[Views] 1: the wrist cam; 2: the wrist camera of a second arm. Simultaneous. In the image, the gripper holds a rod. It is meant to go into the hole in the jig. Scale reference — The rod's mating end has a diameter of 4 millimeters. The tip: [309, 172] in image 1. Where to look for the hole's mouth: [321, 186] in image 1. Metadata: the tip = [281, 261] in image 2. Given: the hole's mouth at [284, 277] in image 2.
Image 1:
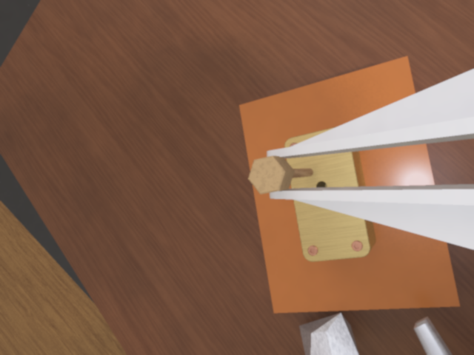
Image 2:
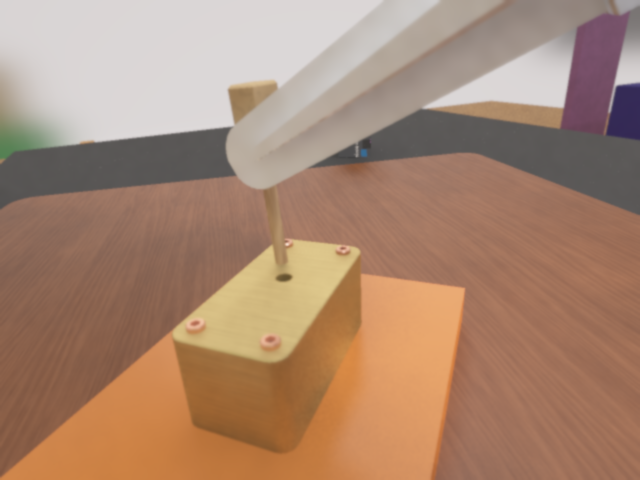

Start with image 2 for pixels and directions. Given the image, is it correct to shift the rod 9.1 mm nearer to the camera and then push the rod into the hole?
No. Swing the rod's back end 3 degrees to the right, pivoting on its tip. Then make that move, and slide it straight in.
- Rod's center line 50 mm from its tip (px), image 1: [269, 174]
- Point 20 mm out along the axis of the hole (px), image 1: [311, 187]
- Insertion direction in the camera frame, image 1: [0.42, 0.01, 0.91]
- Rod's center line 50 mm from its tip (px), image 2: [254, 97]
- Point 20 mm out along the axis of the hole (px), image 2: [277, 214]
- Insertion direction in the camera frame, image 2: [0.05, 0.91, 0.40]
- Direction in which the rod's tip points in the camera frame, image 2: [0.11, 0.90, 0.41]
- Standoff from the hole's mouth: 0.8 mm
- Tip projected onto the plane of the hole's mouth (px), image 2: [282, 264]
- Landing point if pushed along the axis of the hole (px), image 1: [309, 172]
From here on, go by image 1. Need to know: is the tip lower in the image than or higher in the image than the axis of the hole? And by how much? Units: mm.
Higher, 6.9 mm
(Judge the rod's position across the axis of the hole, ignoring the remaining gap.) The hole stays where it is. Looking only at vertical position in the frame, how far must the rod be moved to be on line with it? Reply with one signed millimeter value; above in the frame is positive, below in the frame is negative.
-6.9 mm
